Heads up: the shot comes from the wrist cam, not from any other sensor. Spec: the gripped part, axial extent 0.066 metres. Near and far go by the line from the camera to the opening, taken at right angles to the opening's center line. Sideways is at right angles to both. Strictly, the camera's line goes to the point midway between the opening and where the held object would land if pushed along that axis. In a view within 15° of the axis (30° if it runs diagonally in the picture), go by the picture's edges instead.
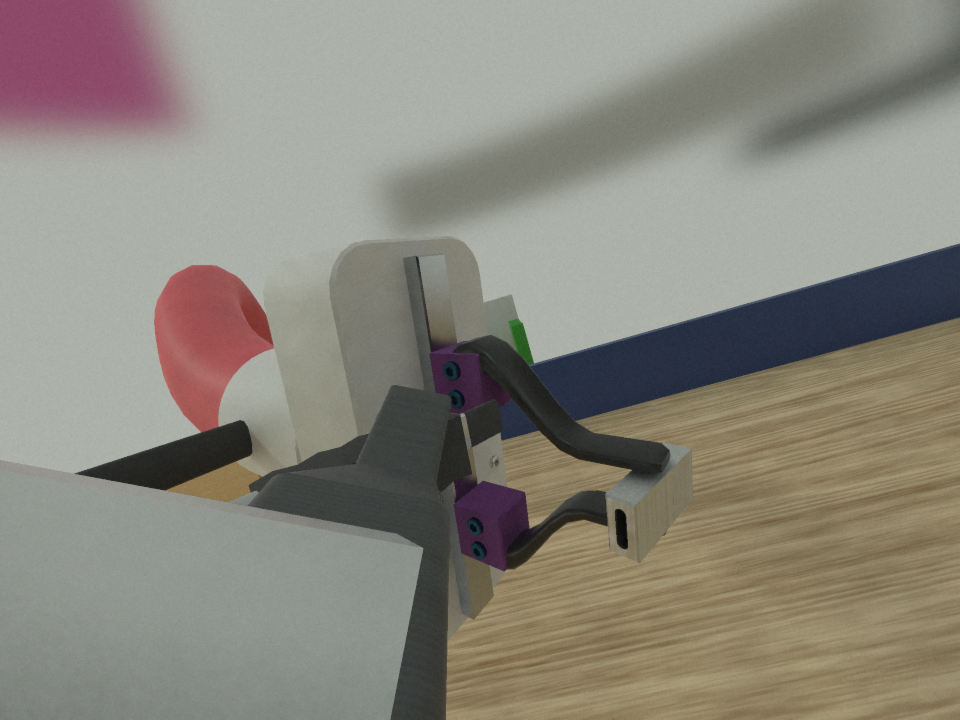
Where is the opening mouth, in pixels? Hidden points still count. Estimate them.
x=621, y=529

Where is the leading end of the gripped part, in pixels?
x=497, y=415

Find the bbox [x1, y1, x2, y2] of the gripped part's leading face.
[492, 399, 503, 431]

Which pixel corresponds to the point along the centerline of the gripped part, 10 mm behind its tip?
x=466, y=430

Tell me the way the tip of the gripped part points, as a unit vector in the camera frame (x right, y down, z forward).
[0.72, -0.24, 0.65]

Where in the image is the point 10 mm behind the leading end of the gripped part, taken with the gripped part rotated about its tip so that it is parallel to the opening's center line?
x=466, y=430

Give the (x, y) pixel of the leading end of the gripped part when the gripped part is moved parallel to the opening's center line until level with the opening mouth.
x=503, y=412

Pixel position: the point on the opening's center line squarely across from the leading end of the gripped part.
x=616, y=534

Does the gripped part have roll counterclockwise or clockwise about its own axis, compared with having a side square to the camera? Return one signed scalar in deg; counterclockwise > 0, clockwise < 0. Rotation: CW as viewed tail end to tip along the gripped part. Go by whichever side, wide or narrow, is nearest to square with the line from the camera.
-23

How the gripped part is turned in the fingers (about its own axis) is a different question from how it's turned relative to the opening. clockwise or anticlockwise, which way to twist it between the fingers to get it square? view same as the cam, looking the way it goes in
clockwise

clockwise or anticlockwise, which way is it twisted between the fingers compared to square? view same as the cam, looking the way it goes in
anticlockwise

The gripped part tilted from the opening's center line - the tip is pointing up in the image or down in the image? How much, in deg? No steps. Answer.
0 degrees

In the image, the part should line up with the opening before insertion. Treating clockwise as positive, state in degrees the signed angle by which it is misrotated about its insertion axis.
-5°

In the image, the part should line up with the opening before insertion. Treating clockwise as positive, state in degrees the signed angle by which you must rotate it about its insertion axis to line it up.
+5°

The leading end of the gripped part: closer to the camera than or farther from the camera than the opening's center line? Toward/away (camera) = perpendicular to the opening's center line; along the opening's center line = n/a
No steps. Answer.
Farther

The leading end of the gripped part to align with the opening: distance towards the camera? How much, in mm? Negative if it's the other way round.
+9.0

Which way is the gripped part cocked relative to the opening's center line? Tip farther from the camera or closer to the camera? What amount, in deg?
0 degrees
